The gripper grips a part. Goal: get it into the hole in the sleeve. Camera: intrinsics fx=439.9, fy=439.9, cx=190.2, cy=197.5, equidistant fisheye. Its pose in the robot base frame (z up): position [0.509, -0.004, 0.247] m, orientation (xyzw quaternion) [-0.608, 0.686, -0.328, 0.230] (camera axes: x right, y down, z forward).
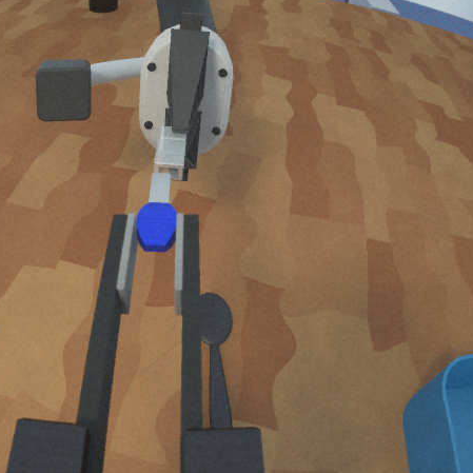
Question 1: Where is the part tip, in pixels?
(161, 176)

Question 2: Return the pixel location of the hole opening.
(168, 171)

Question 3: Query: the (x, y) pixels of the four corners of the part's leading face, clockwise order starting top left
(152, 173), (170, 173), (170, 180), (152, 179)

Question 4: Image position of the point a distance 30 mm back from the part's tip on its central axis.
(156, 232)

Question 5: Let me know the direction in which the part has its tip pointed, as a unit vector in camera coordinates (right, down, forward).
[0.00, -0.61, 0.79]

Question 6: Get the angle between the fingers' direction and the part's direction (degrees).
0°

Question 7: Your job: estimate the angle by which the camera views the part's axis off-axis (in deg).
35°

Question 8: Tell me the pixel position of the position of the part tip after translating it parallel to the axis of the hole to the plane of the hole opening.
(162, 167)

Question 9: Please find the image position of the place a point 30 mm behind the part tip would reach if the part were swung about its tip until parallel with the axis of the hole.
(152, 232)

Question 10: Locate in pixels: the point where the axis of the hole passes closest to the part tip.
(167, 181)

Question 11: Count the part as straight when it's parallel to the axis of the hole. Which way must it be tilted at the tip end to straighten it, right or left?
right

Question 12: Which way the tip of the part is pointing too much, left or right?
It points too much to the left.

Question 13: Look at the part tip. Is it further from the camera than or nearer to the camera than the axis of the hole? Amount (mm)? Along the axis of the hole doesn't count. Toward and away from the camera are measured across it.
nearer, 1.7 mm

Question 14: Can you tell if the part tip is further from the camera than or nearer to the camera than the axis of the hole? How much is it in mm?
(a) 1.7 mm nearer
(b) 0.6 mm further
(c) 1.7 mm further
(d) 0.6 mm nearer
a

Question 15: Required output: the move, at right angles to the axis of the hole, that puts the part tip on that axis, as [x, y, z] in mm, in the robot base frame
[-0.6, -2.1, -1.8]

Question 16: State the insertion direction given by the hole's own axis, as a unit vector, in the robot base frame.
[0.98, -0.20, -0.08]

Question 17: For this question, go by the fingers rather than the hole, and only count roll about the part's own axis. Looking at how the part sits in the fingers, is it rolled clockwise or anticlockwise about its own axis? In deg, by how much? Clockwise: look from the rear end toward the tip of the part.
clockwise, 2°

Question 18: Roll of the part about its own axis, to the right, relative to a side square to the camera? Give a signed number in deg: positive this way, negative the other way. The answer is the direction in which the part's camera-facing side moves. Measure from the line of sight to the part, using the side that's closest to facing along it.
-5

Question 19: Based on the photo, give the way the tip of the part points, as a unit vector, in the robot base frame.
[0.98, -0.16, -0.09]

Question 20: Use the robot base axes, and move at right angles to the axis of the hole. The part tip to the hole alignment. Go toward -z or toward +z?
-z

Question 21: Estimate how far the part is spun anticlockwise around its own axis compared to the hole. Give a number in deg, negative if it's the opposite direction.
+3

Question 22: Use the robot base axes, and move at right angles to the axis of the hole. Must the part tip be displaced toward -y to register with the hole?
yes

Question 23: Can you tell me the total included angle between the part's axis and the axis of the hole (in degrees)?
2°
